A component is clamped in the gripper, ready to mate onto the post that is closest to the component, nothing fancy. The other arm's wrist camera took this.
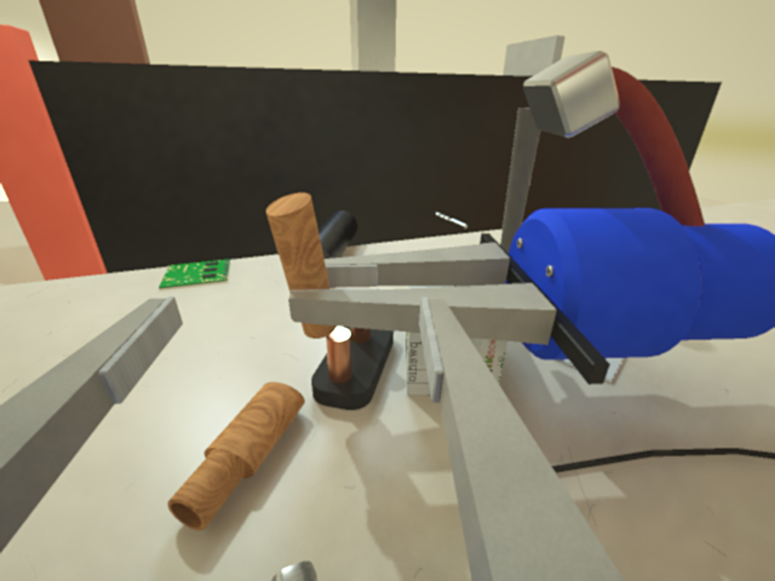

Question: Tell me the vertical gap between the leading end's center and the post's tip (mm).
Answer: 4 mm

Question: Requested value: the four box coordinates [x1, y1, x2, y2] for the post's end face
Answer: [325, 327, 349, 341]

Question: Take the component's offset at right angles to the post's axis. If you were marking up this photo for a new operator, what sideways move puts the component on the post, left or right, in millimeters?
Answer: Right, 8 mm

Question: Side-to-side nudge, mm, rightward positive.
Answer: 8 mm

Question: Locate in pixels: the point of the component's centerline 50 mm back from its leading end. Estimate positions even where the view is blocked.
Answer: [297, 237]

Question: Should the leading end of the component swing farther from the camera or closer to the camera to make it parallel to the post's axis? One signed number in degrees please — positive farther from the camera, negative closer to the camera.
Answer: -5

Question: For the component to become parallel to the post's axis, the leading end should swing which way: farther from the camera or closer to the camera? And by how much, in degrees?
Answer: closer, 5°

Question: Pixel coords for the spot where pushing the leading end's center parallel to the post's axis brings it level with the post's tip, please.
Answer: [320, 334]

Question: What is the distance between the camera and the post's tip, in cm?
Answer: 19.2 cm

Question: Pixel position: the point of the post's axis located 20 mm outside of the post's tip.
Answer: [335, 299]

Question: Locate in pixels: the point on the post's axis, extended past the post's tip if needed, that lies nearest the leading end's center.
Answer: [337, 327]

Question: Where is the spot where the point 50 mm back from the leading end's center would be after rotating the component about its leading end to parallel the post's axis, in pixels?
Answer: [311, 232]

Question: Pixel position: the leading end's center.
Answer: [320, 328]

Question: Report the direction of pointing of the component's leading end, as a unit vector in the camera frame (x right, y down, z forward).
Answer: [0.09, 0.83, 0.55]

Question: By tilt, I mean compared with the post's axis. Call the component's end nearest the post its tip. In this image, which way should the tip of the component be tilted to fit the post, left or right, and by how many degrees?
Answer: Left, 7 degrees

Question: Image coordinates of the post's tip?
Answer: [337, 334]

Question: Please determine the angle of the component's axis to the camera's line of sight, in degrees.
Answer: 53°

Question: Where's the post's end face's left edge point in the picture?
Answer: [325, 335]
